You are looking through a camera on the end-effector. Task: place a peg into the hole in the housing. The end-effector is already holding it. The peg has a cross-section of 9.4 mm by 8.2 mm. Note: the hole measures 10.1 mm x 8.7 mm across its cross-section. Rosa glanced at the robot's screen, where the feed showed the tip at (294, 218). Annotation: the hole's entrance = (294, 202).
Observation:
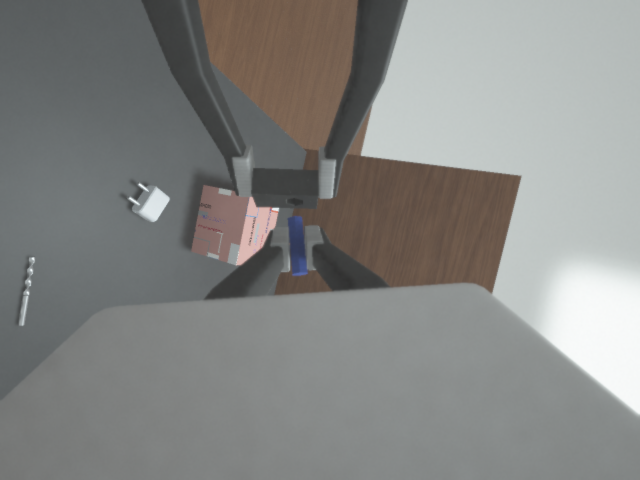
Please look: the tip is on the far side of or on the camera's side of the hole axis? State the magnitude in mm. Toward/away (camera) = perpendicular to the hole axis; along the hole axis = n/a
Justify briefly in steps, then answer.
Tip at (294, 218), hole at (294, 202)
Gap along the axis ≈ 9.6 mm
Pushed straight in, it lands at (295, 203)
Its miss has a component of 1.4 px away from the camera
Scale that way ≈ 0.7 px/mm
Offset = 1.4 / 0.7 = 2.0 mm
Answer: Far side, 2.0 mm
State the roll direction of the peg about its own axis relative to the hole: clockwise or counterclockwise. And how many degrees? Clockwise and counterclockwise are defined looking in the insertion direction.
Hard to tell from this view: somewhere between 8° clockwise and 20° counterclockwise. A closer look or another angle would help.
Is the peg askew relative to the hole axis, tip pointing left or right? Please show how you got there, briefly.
Tip at (294, 218)
30 mm back along its center line: (299, 270)
If it were straight, that would be at (293, 270)
The difference has a component of 6.3 px right
At about 1.84 px/mm, that's 6.3 / 1.84 = 3.4 mm
Its back end leans asin(3.4 / 30) = 7° that way, so its tip points left
Answer: Left
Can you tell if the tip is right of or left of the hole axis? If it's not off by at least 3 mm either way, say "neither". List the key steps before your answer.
Tip at (294, 218), hole at (294, 202)
Gap along the axis ≈ 9.6 mm
Pushed straight in, it lands at (295, 203)
Its miss has a component of 1.0 px right
Scale that way ≈ 1.72 px/mm
Offset = 1.0 / 1.72 = 0.6 mm
Answer: neither
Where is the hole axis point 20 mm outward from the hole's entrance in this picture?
(293, 235)
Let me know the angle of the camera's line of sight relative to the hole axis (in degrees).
66°
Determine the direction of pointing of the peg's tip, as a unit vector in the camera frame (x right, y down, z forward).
[-0.11, -0.95, 0.28]
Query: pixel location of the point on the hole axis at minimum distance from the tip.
(293, 217)
